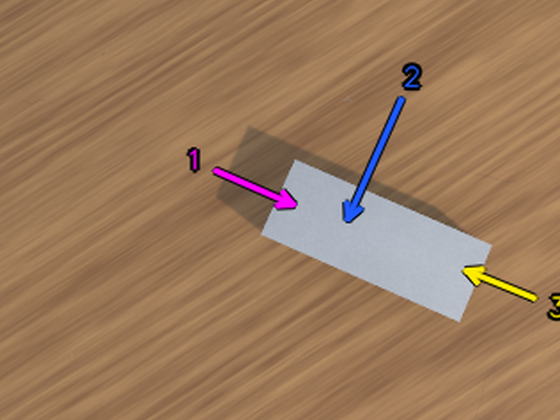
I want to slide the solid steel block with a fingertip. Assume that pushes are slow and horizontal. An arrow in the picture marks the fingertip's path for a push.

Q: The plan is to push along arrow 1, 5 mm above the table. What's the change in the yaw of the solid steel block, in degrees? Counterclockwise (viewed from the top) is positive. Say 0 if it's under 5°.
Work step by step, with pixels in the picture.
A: The push goes from (215, 170) to (293, 204).
In the picture, it goes mostly right.
The center of mass is at (377, 241).
The push's line passes through the center of mass.
Pushing right, through the center of mass, slides it with almost no turn.
Answer: 0
